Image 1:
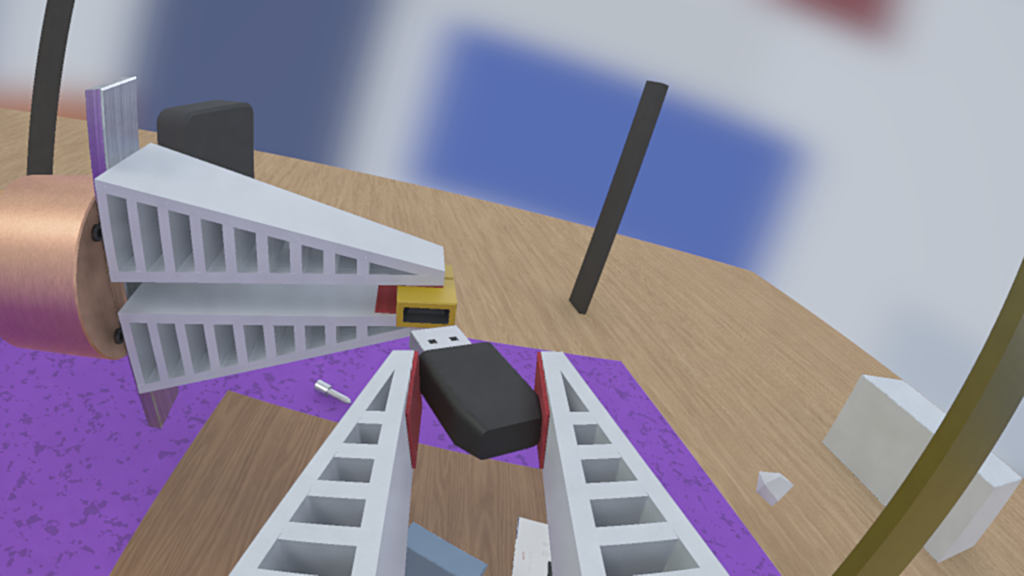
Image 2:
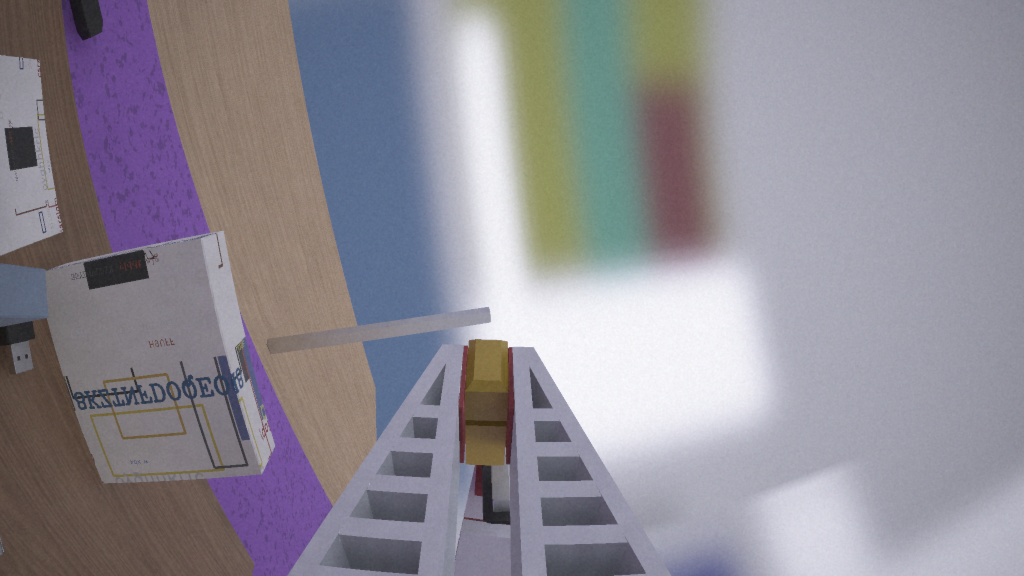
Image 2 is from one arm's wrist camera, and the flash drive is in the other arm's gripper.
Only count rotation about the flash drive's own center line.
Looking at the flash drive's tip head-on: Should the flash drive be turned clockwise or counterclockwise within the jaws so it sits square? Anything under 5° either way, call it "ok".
Clockwise
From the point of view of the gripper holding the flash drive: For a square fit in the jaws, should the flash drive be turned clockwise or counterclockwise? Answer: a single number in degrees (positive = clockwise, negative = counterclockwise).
-9
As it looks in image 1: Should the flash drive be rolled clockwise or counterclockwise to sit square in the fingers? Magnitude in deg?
Counterclockwise, 9°
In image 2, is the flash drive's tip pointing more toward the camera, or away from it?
Toward
